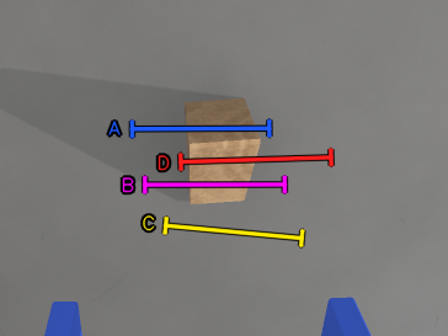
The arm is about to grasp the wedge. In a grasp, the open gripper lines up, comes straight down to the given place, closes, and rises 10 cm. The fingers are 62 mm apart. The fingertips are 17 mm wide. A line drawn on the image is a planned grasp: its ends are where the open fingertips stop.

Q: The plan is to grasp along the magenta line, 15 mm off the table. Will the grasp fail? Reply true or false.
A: false
